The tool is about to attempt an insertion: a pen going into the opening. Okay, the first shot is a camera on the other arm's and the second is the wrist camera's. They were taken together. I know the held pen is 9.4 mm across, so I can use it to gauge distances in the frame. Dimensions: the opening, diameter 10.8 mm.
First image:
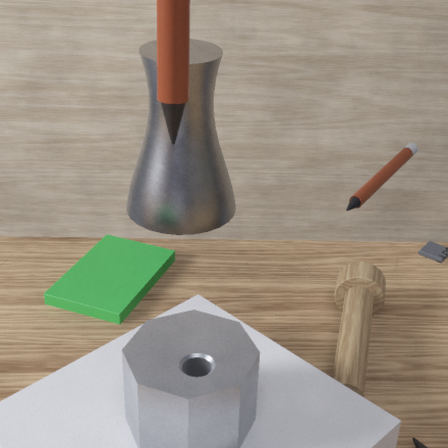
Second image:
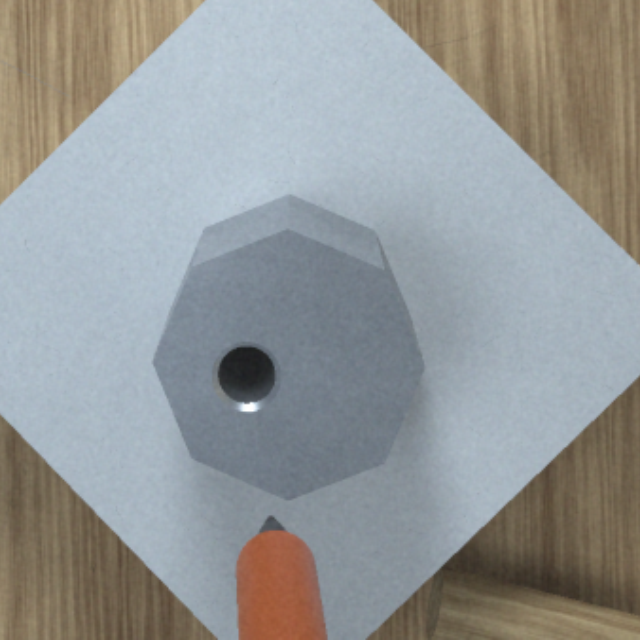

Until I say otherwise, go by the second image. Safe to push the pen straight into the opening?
Not yet. Tilt the pen's rear end 4 deg left, pivoting on its leading end. Move the pen 5.5 mm left and 8.8 mm away from the camera. Then slide it straight in.
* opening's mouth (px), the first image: (197, 364)
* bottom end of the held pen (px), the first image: (173, 143)
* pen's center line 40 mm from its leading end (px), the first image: (173, 10)
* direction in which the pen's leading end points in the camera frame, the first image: [-0.06, 0.88, 0.46]
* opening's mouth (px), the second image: (246, 376)
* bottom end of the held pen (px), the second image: (270, 519)
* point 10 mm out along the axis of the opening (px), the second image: (244, 394)
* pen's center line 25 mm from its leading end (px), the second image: (280, 615)
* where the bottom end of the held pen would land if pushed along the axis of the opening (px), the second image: (280, 332)
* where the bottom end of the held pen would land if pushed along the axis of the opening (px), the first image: (174, 353)
